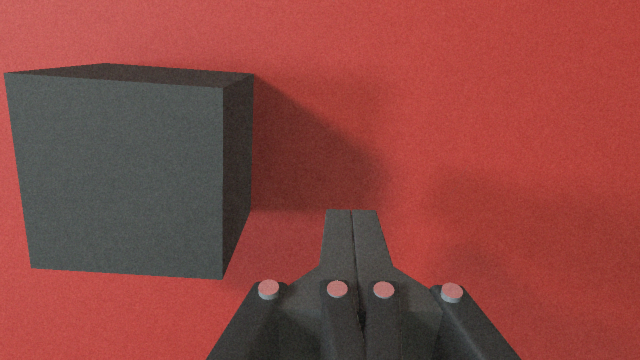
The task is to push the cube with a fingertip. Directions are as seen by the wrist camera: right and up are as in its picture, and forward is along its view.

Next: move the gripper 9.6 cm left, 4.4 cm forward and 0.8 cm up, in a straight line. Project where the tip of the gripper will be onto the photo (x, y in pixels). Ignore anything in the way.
(99, 201)

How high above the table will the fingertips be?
-0.1 cm

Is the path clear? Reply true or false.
false

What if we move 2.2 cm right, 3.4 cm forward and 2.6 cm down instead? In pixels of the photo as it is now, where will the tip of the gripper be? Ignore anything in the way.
(402, 293)

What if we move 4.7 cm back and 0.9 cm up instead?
(365, 217)
